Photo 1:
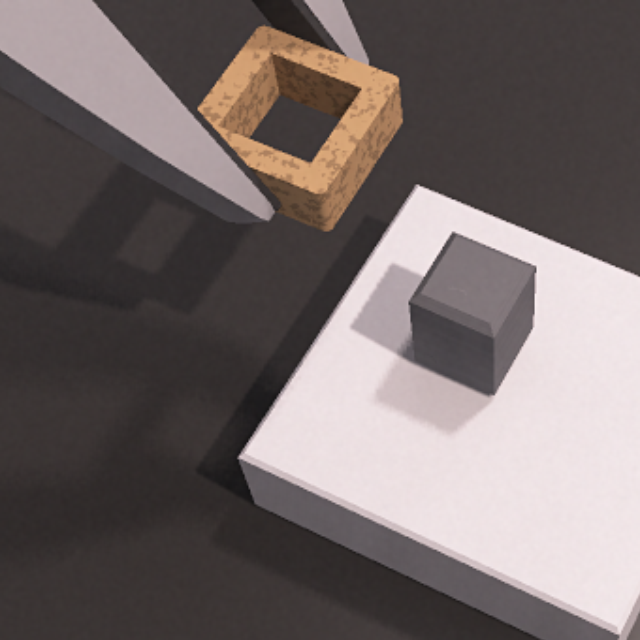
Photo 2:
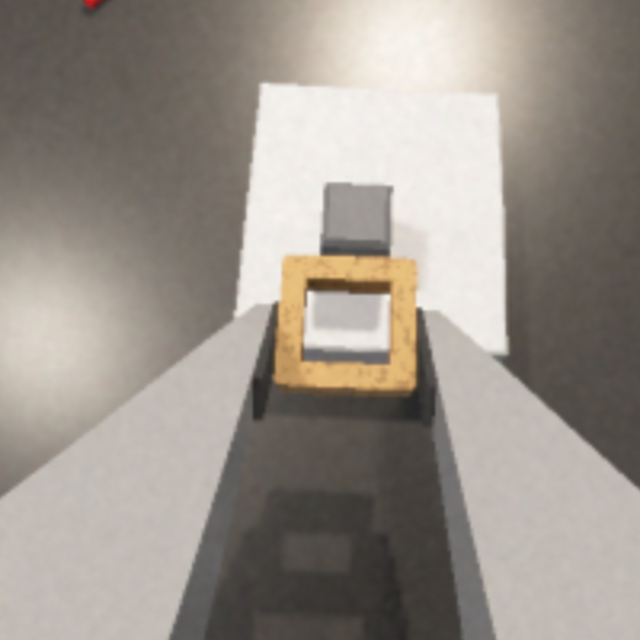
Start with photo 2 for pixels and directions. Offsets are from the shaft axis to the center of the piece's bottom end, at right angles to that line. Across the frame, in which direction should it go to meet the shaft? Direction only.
right
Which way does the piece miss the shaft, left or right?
left
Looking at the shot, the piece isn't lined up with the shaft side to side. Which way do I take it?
Right
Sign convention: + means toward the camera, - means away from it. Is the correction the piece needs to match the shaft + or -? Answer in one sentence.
The correction is -.
